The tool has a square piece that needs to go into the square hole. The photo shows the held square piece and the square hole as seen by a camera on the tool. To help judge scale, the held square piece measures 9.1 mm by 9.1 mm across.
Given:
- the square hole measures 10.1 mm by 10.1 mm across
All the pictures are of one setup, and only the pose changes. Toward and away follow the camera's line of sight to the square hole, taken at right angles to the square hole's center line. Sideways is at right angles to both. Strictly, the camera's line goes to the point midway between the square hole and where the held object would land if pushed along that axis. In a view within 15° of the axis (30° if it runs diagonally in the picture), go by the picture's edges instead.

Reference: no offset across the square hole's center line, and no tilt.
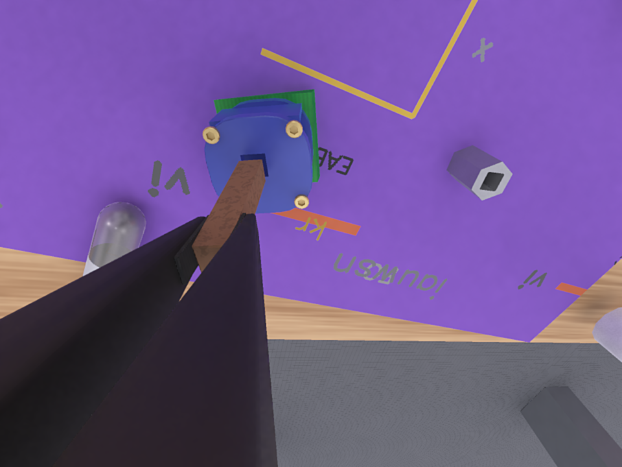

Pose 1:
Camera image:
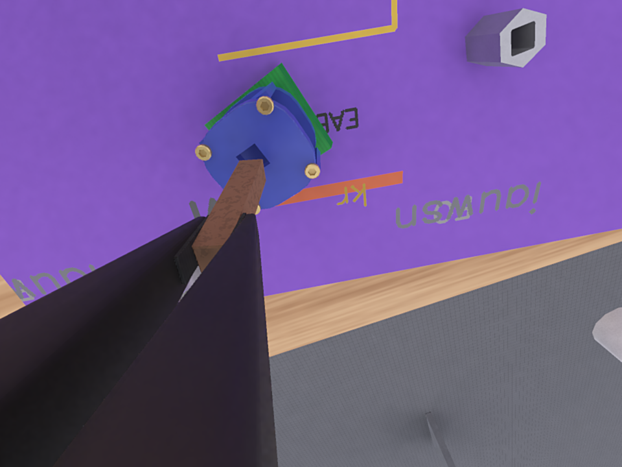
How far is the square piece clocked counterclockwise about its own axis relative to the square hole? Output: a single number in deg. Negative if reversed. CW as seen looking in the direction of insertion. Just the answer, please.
-30

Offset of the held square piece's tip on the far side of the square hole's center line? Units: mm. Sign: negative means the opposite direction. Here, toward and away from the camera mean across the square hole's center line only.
+1

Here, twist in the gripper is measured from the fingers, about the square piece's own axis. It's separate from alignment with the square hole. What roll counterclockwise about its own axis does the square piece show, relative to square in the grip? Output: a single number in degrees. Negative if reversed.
0
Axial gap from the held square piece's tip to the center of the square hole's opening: 7 mm

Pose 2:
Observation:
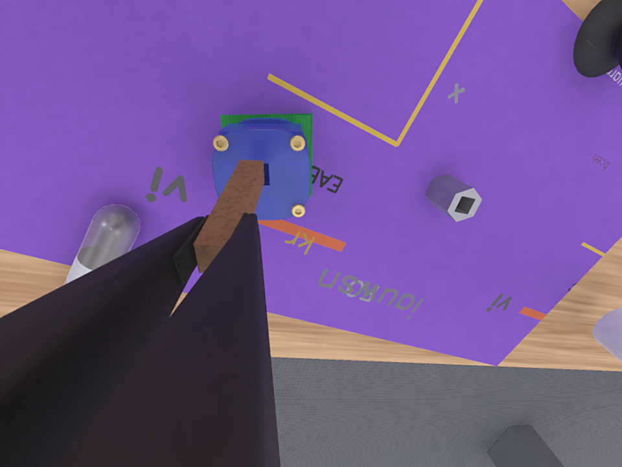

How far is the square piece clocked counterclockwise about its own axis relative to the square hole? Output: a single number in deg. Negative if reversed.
-2

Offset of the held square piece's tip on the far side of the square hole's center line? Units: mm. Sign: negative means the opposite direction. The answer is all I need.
-5

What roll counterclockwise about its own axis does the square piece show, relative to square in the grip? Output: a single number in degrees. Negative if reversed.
-7
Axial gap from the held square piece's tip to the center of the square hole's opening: 13 mm

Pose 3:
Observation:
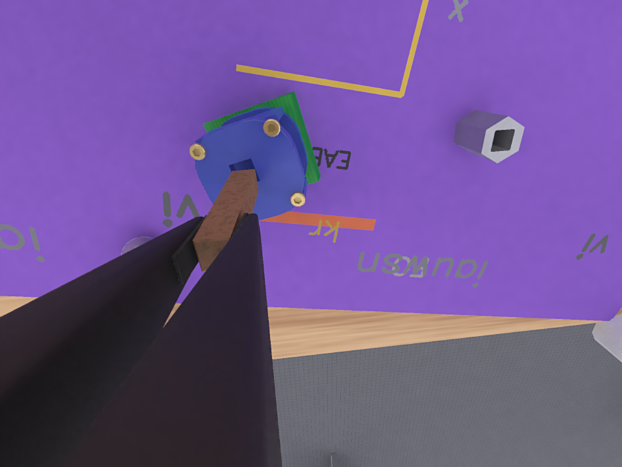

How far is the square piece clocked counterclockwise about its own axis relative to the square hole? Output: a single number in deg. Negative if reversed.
-13

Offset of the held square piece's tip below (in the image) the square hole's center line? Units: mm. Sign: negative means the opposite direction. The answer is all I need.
+1

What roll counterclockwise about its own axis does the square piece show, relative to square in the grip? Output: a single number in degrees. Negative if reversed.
0
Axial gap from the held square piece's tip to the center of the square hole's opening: 5 mm

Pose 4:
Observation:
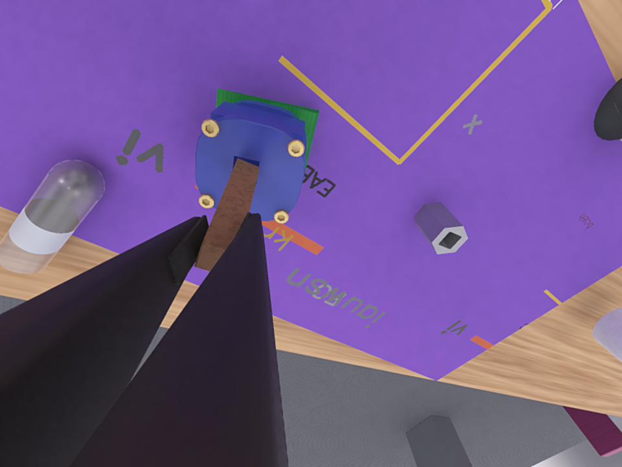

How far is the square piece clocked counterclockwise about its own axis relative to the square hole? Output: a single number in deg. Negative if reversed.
-12

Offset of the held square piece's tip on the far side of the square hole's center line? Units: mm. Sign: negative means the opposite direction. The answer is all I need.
0

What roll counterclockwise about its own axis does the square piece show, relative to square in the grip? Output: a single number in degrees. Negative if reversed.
-30
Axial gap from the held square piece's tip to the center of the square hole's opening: 1 mm

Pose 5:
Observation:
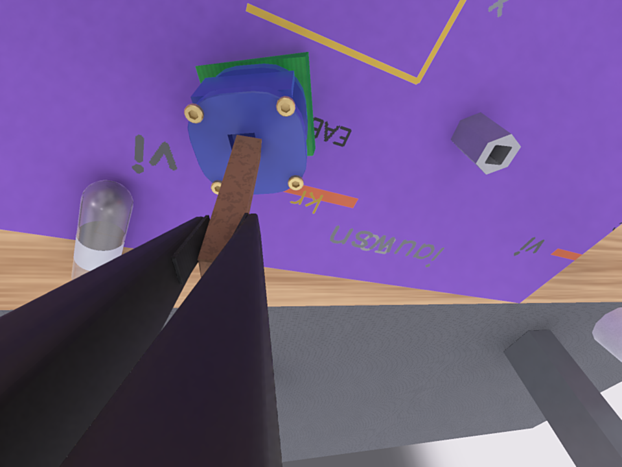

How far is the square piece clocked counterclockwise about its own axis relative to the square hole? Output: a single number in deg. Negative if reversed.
-15

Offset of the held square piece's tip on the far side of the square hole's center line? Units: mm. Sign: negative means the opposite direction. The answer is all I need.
-1

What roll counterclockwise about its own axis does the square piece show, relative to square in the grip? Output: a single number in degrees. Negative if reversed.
-15
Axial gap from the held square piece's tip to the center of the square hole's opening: 1 mm

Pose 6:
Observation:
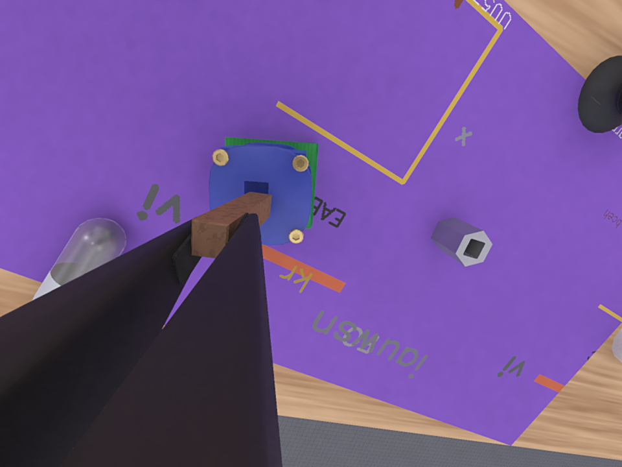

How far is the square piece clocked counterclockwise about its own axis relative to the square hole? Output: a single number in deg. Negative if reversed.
-3

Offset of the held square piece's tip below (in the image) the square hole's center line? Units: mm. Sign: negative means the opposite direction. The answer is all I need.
+4

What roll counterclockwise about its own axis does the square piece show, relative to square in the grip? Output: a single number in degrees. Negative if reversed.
-11

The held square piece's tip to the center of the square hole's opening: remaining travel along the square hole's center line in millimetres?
Can't tell exactly from nearly end-on: roughly 0 to 6 mm. A side view would settle it.

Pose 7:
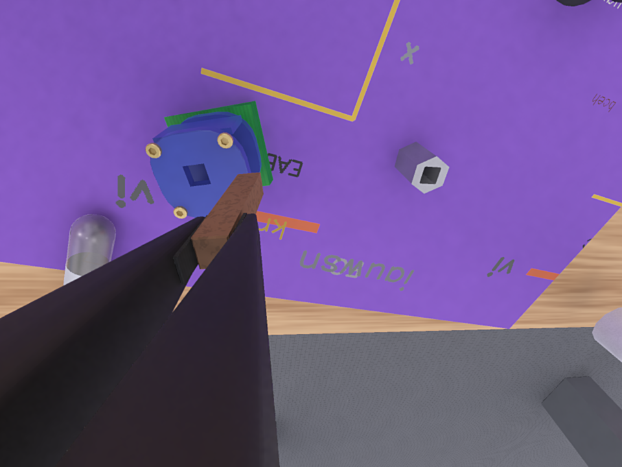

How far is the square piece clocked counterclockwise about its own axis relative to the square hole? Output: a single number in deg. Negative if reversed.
-4

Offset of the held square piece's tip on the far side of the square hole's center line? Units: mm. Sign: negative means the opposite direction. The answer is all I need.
-19

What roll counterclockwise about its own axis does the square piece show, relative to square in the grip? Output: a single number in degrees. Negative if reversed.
0
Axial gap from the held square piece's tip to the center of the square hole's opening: 15 mm
